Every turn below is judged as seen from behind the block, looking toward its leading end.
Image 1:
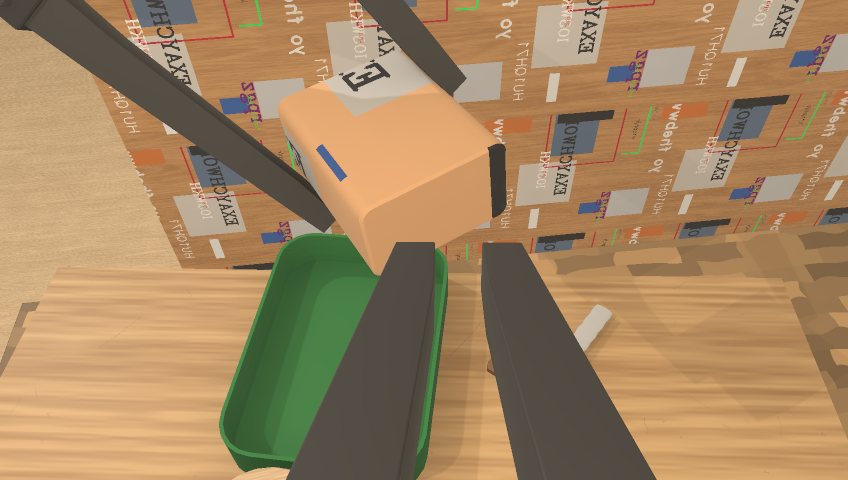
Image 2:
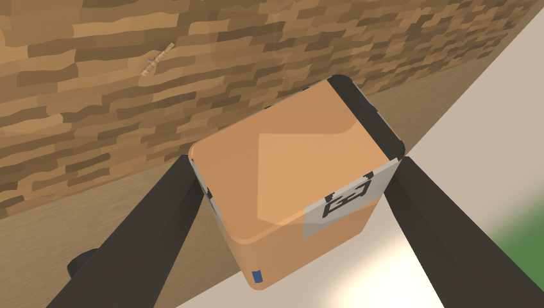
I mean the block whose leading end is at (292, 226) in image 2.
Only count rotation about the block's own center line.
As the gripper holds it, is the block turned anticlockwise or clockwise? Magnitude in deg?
31° anticlockwise
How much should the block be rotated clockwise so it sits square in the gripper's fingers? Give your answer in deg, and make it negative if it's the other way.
+31
